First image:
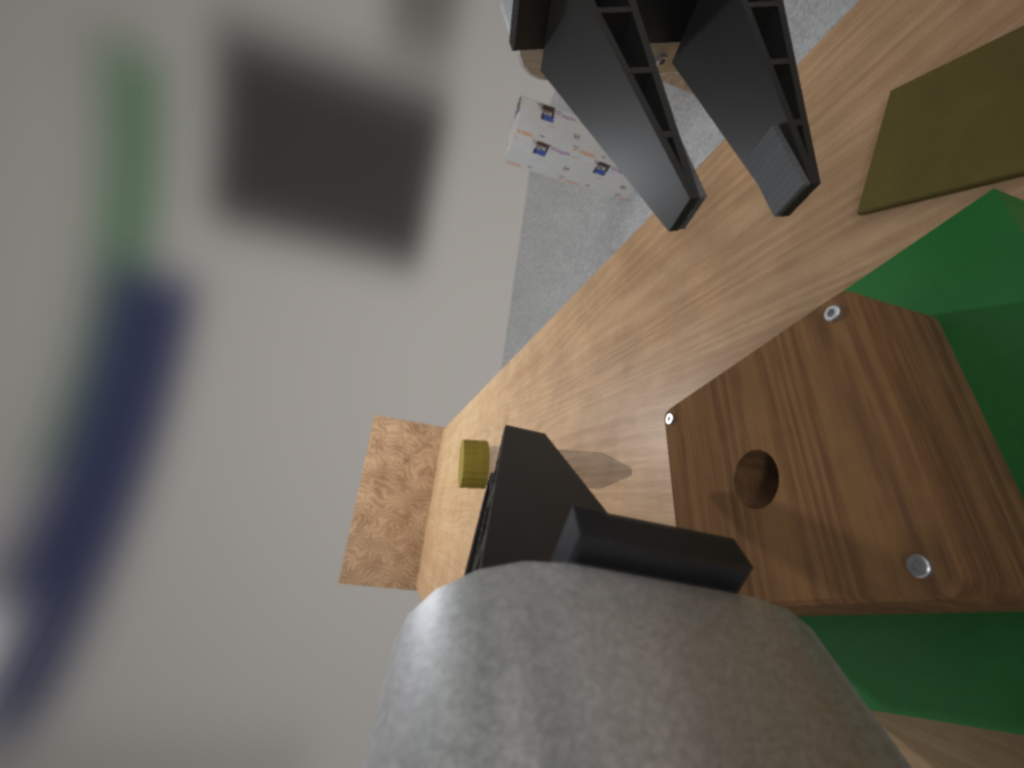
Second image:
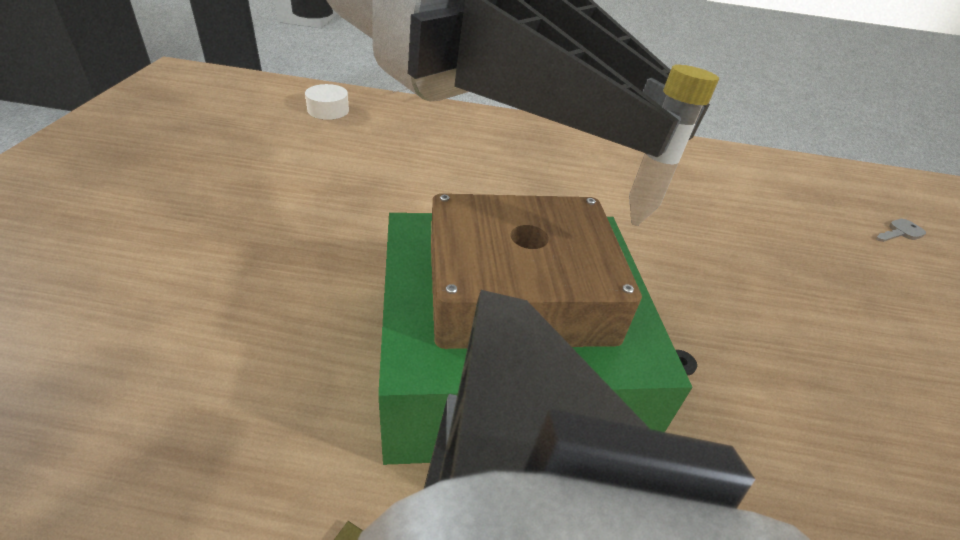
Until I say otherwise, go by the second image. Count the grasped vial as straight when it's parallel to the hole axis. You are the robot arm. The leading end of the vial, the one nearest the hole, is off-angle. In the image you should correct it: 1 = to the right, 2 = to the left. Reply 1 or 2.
1

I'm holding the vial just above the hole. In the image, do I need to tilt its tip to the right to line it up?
Yes

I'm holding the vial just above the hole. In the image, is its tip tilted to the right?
No

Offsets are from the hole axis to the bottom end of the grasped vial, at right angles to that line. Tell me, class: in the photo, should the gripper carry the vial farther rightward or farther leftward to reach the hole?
It should carry it farther leftward.

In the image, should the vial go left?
Yes

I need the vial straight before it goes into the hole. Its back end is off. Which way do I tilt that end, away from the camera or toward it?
Toward the camera.

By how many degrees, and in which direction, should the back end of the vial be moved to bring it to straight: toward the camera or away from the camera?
6°, toward the camera

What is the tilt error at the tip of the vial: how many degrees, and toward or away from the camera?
6° toward the camera
